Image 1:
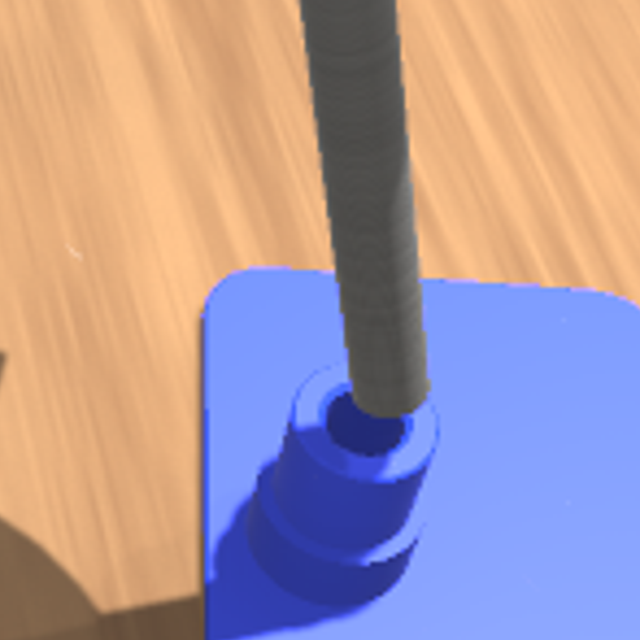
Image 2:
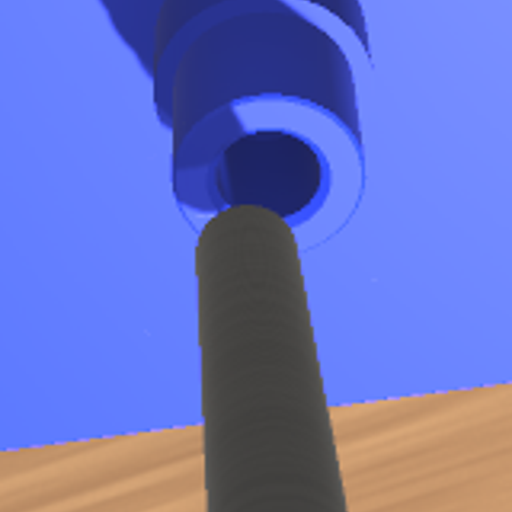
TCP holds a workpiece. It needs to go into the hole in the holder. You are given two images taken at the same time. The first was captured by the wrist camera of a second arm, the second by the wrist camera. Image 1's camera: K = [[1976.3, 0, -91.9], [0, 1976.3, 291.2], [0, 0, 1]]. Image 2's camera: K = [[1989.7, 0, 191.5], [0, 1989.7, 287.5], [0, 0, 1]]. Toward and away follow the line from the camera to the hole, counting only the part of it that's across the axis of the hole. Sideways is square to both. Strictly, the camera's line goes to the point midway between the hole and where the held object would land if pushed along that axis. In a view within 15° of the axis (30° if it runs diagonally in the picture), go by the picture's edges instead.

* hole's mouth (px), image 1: (365, 418)
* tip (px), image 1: (390, 388)
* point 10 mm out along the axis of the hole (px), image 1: (380, 371)
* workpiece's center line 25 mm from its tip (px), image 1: (374, 246)
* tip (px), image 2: (246, 253)
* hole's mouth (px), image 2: (268, 180)
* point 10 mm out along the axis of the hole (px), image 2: (272, 240)
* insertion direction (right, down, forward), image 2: [0.00, -0.59, 0.81]
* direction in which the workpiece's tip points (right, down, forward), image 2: [-0.01, -0.36, 0.93]
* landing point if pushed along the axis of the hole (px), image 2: (244, 193)
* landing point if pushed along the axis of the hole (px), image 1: (374, 435)
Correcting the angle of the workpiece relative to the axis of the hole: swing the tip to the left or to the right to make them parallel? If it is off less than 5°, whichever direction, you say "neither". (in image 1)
left
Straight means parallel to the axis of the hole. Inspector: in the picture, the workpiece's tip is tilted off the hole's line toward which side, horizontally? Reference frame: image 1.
Right
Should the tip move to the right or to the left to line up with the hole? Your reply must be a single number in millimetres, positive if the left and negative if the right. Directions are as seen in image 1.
+2
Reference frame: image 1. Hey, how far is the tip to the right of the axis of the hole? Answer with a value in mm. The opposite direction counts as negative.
+2
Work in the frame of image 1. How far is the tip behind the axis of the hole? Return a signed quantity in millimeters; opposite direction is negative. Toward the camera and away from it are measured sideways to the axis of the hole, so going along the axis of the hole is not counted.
-2
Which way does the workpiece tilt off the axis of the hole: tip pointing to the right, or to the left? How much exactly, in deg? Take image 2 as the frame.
left, 2°
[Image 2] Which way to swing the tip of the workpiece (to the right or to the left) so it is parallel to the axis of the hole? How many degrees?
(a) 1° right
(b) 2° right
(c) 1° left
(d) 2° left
b
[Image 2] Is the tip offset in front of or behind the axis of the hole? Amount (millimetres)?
behind, 1 mm
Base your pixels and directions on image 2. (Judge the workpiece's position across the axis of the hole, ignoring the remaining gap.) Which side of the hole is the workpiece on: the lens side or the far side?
the far side
